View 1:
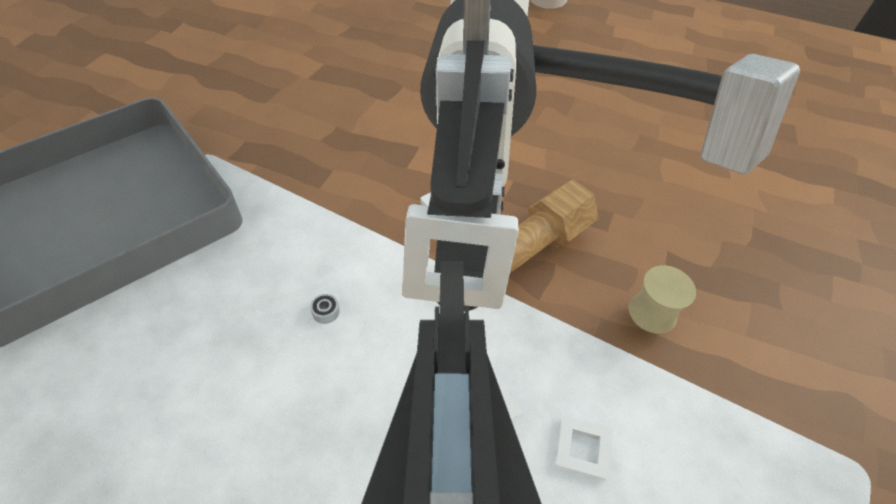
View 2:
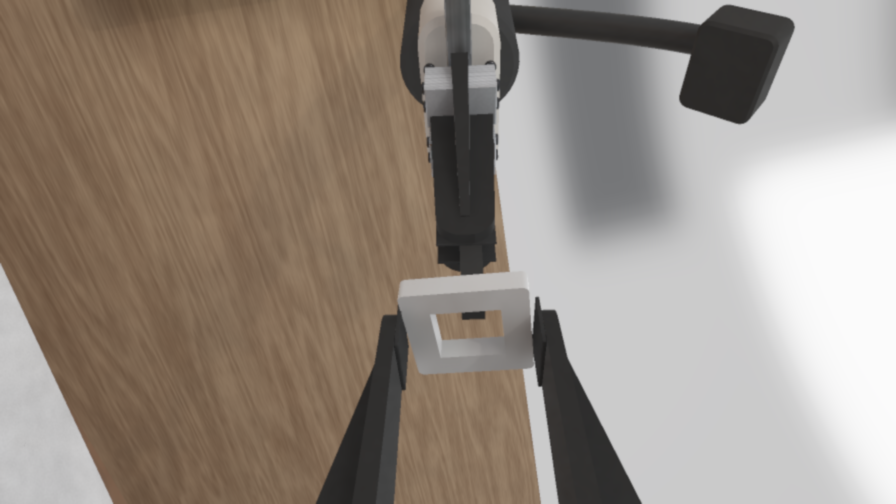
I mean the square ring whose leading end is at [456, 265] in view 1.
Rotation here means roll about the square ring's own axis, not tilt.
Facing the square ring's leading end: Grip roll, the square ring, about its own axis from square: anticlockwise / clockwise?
clockwise
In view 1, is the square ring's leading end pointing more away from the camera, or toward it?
toward
